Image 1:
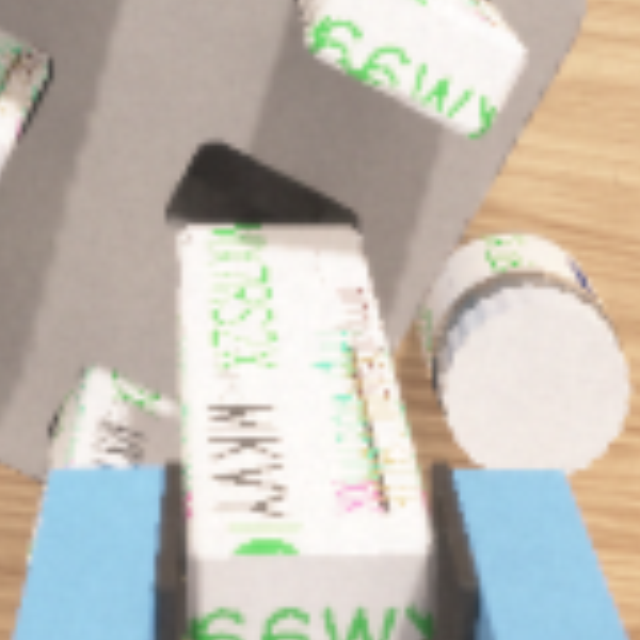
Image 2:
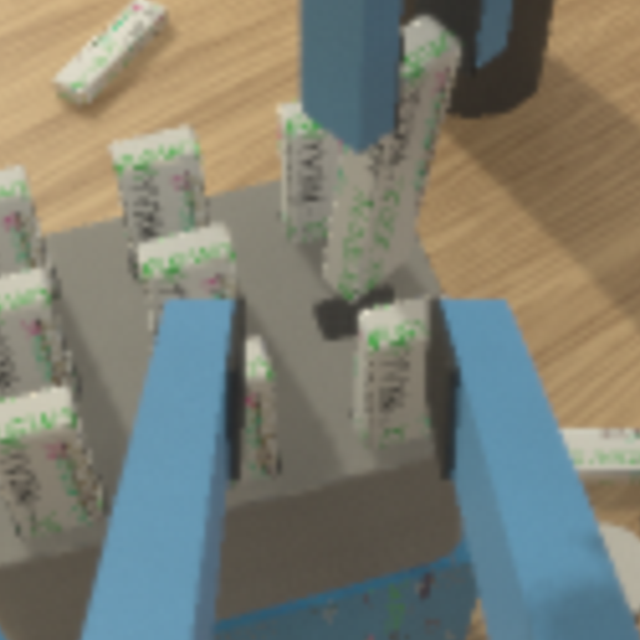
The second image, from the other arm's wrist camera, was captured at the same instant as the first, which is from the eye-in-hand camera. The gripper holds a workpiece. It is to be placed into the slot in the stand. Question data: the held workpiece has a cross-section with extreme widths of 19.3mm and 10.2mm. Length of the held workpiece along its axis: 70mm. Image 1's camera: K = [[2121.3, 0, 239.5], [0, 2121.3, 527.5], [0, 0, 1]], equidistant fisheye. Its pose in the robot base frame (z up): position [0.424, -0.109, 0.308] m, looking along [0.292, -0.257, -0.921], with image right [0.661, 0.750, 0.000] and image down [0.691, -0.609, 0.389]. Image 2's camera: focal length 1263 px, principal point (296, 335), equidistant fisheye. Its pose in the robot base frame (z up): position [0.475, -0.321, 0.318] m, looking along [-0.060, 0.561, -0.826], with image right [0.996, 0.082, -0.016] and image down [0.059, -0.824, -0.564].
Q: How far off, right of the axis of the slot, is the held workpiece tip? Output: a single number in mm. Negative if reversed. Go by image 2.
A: 0.7
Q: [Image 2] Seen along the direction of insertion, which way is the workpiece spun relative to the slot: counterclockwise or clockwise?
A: It's spun counterclockwise.
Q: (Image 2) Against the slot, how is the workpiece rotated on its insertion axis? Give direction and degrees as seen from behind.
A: Anticlockwise 28°
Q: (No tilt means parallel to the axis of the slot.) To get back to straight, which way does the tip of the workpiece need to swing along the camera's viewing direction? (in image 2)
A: Toward the camera
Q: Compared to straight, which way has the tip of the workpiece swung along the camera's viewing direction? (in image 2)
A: Away from the camera
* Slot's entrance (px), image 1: (262, 220)
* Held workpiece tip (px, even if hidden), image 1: (266, 268)
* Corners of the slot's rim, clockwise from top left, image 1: (205, 133), (369, 217), (319, 305), (156, 223)
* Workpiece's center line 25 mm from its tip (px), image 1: (280, 363)
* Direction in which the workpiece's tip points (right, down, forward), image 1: [-0.04, -0.48, 0.88]
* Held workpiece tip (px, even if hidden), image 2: (364, 268)
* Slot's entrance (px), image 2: (360, 312)
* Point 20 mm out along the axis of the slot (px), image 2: (362, 260)
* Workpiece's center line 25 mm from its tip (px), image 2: (379, 199)
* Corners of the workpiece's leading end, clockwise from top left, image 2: (324, 277), (378, 236), (404, 258), (350, 300)
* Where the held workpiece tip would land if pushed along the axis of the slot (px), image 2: (362, 313)
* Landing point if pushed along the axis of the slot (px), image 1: (265, 226)
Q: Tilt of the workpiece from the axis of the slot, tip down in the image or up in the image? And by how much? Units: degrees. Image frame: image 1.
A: Up, 6°
